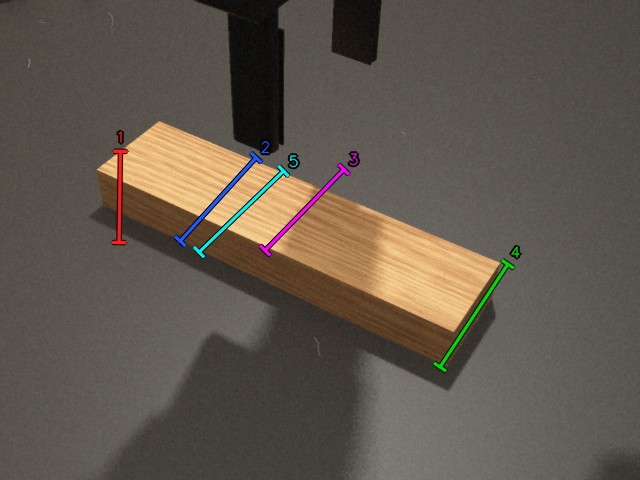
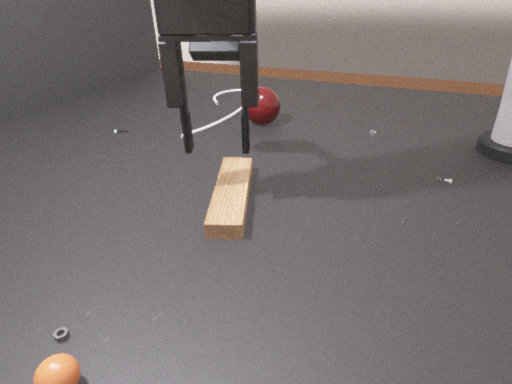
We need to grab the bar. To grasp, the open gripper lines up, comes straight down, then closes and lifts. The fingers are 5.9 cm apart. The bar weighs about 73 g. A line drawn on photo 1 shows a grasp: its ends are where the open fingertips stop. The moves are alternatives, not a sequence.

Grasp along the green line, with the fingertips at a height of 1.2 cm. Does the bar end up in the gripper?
Yes.

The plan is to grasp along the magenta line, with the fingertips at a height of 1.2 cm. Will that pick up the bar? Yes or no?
No

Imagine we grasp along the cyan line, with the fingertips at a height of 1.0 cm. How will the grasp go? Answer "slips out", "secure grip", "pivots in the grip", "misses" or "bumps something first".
secure grip

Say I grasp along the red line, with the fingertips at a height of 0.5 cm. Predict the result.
It slips out as the fingers close.
